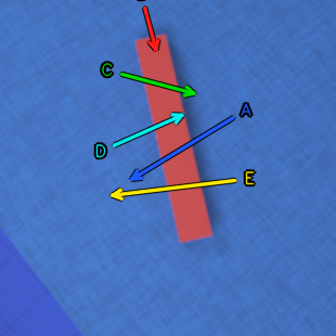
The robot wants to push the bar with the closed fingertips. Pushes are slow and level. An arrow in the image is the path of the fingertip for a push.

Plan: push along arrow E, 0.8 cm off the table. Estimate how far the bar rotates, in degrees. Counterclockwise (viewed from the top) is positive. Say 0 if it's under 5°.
-46
